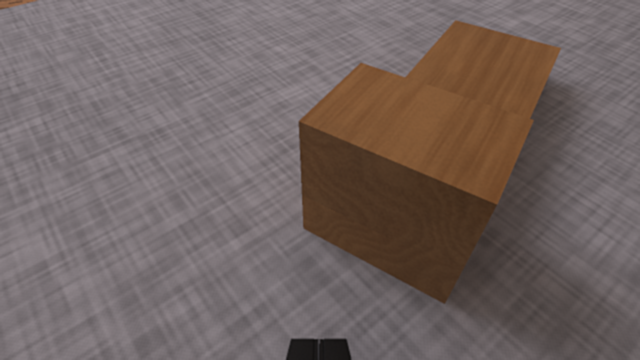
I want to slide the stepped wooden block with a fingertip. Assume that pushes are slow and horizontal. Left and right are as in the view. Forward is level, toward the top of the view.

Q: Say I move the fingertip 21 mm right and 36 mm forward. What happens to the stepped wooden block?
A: It slides along with almost no turn.
